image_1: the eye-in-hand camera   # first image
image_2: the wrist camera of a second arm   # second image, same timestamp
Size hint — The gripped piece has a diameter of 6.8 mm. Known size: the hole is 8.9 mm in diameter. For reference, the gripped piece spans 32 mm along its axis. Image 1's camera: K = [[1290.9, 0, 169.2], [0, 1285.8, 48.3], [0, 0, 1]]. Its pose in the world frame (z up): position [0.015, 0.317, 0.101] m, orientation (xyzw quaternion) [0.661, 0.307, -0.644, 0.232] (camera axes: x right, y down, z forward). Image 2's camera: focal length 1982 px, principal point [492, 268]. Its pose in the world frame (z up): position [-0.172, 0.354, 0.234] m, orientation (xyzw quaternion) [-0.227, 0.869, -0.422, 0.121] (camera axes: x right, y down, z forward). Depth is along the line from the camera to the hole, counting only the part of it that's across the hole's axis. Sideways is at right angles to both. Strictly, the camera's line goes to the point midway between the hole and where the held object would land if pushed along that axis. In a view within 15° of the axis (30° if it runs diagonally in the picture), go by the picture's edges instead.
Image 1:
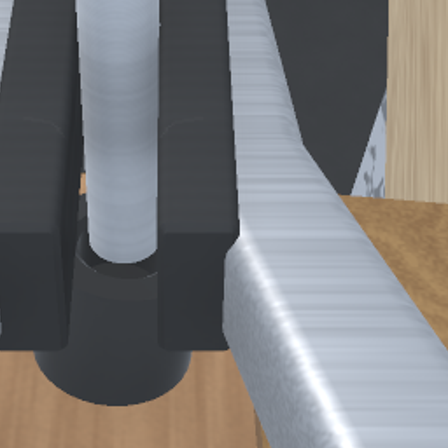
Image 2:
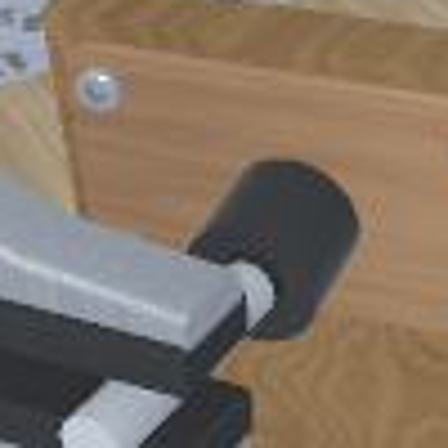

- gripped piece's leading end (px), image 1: [125, 236]
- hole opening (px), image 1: [124, 241]
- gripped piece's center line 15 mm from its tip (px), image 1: [121, 118]
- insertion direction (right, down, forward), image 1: [-0.11, 0.84, 0.53]
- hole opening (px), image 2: [249, 285]
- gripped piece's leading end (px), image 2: [247, 288]
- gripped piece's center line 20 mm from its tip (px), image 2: [153, 382]
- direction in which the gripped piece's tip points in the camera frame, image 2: [0.39, -0.48, 0.78]
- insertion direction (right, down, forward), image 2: [0.30, -0.59, 0.75]
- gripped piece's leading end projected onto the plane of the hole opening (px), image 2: [249, 285]
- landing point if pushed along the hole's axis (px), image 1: [124, 241]

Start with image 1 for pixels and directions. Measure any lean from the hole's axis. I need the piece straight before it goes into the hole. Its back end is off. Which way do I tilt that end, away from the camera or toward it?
Away from the camera.

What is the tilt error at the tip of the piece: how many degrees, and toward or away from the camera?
6° away from the camera

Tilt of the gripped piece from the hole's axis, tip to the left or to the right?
right

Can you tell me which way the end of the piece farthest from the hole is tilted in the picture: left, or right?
Left
